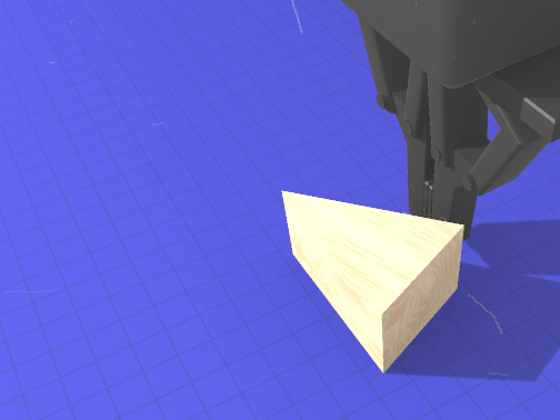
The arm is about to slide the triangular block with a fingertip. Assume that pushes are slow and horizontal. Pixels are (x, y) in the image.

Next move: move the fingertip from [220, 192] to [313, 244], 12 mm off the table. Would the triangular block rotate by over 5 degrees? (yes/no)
no
